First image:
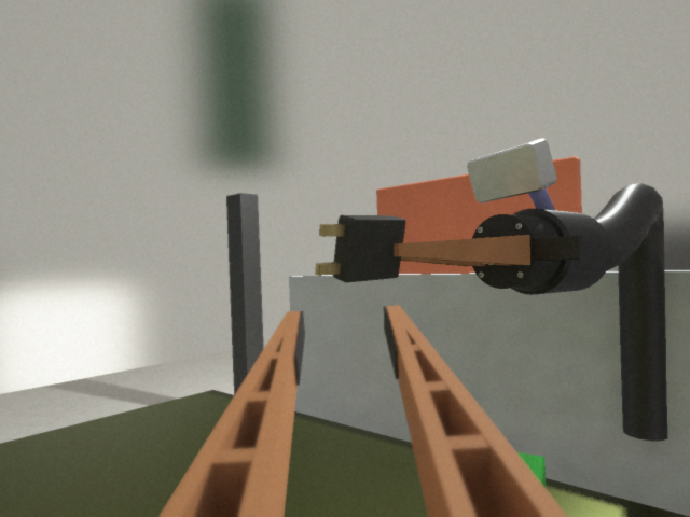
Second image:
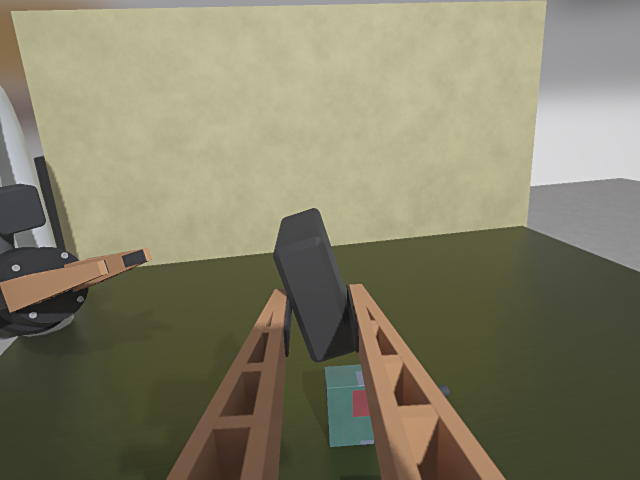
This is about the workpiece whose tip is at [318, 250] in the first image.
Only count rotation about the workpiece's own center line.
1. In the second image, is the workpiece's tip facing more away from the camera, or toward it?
away

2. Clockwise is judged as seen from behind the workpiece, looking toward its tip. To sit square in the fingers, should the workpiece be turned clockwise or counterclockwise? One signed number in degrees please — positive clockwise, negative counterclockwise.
15.1
